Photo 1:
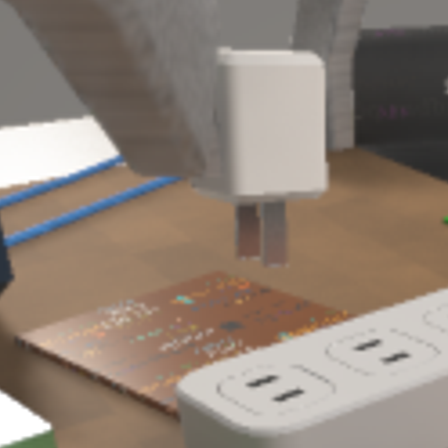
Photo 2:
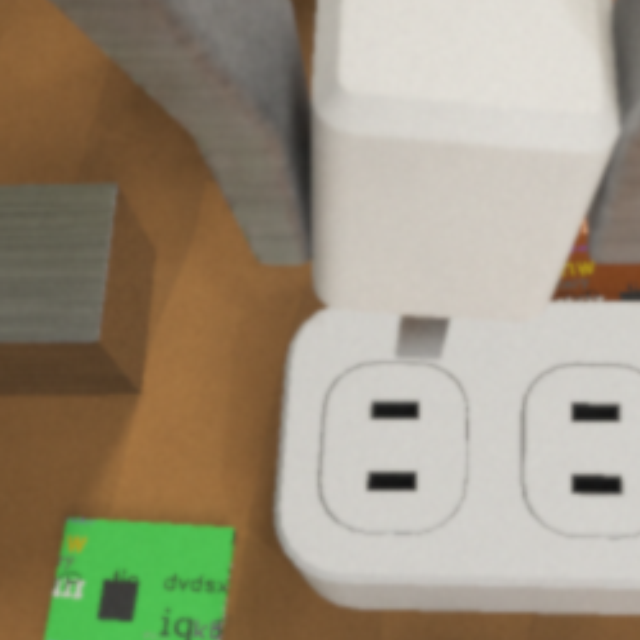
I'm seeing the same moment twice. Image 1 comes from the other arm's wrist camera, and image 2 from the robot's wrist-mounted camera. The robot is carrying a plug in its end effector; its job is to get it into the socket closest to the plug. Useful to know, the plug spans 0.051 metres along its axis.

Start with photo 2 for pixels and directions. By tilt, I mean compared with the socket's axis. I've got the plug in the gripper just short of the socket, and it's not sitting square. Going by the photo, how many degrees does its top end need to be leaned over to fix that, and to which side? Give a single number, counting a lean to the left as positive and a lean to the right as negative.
9.1°
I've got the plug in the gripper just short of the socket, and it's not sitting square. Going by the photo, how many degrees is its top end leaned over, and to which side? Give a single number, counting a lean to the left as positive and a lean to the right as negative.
-9.1°
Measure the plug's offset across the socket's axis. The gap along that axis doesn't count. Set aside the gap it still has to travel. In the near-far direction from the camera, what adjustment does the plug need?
Move it nearer the camera.
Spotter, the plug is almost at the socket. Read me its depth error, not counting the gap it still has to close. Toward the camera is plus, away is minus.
-7 mm
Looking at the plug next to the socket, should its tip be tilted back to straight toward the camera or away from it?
Its tip should be tilted back away from the camera.
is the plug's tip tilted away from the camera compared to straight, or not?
no
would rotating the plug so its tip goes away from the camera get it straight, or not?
yes
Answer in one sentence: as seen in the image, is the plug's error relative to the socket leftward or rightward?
Its error is rightward.
